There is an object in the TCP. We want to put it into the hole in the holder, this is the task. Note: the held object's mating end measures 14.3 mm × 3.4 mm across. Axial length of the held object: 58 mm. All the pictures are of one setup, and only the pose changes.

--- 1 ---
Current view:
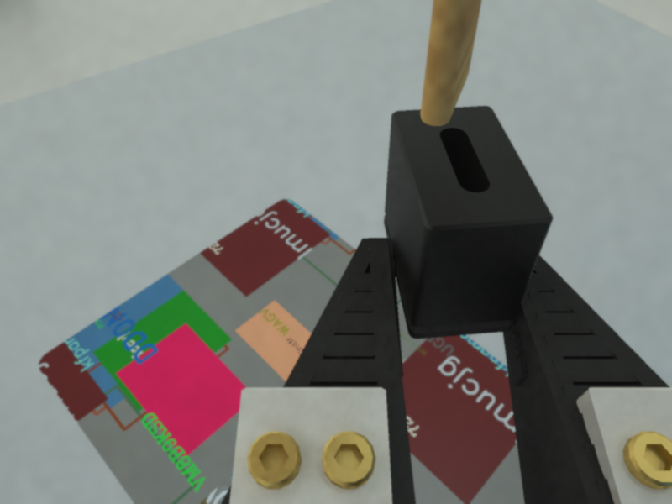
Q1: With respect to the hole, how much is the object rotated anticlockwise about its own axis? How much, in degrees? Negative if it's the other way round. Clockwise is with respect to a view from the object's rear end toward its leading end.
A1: -26
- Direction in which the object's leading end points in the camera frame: [0.01, 0.70, 0.72]
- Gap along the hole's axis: 10.0 mm

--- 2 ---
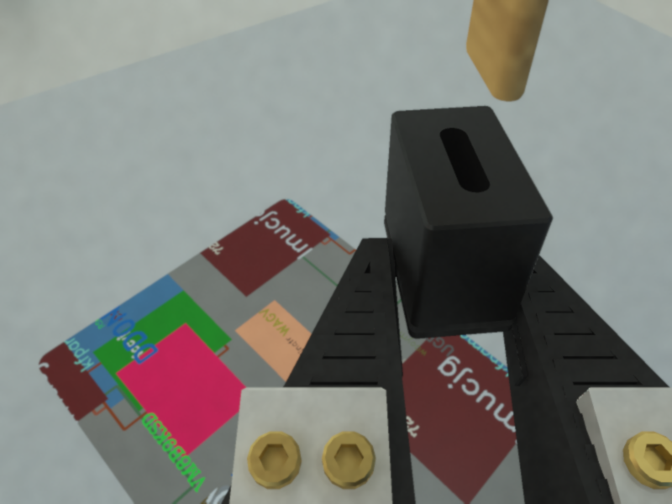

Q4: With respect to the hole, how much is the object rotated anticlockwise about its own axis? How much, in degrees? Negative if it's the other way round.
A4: 0
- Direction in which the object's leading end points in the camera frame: [0.01, 0.70, 0.72]
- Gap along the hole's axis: 13.0 mm

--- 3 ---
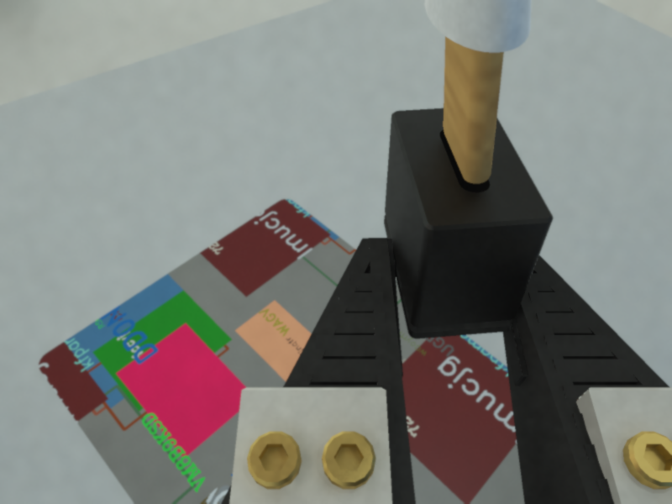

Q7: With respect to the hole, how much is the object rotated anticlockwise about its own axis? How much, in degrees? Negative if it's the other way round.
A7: 0
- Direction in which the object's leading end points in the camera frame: [0.12, 0.70, 0.71]
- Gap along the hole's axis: 1.0 mm
